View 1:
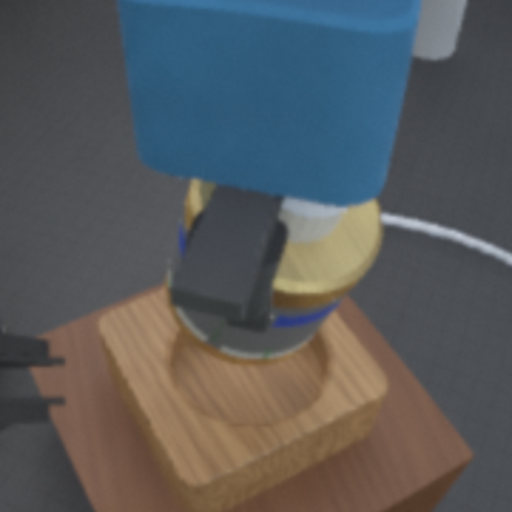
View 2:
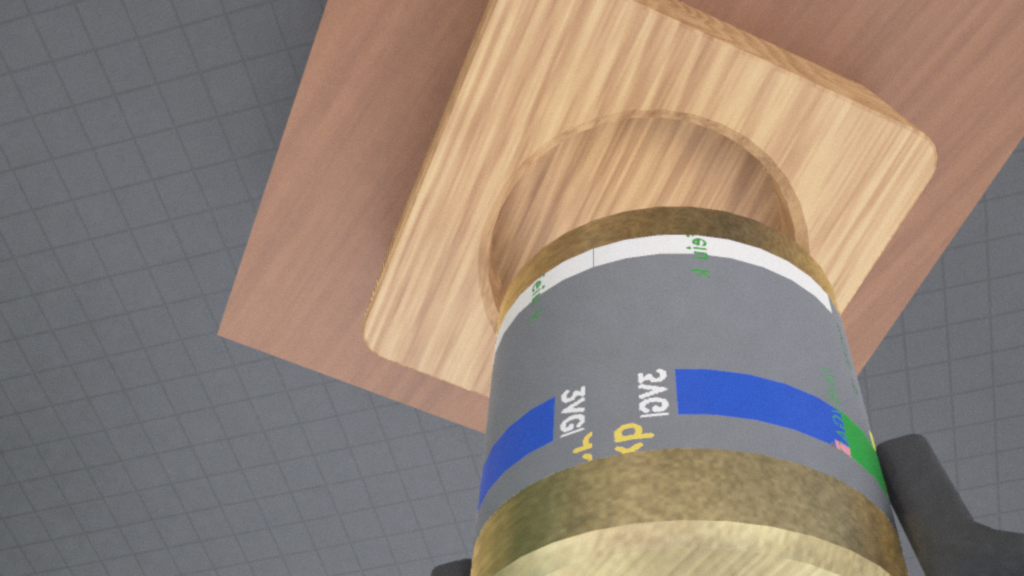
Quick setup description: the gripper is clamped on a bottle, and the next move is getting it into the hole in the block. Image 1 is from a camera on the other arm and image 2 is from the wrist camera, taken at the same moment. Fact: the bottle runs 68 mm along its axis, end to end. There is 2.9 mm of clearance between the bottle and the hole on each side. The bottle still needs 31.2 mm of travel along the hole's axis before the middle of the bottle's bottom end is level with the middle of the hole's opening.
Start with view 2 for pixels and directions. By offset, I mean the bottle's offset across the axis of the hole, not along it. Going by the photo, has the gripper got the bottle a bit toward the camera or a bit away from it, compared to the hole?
A bit toward the camera, 4 mm.
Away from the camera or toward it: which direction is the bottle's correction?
Away from the camera.
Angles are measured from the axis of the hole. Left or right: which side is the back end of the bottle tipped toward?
Left
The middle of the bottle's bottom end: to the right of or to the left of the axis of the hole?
right
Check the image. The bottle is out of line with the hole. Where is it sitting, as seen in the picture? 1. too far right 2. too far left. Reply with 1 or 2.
1
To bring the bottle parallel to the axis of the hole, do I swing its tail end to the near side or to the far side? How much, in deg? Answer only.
near side, 16°
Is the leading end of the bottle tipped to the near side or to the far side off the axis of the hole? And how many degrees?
near side, 16°
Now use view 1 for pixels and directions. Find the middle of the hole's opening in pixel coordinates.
[249, 352]
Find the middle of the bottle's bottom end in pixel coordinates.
[243, 293]
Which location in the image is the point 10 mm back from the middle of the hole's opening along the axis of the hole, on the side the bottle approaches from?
[250, 336]
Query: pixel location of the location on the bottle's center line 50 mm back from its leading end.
[285, 212]
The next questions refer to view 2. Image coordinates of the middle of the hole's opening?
[642, 271]
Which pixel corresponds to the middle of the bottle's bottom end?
[663, 329]
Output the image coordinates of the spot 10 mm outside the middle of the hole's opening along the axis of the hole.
[647, 293]
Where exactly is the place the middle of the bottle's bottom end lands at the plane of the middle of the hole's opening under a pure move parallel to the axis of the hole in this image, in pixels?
[644, 252]
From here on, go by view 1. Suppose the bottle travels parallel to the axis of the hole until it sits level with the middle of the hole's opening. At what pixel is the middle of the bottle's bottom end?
[241, 347]
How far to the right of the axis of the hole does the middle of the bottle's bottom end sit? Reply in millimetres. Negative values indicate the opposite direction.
-3
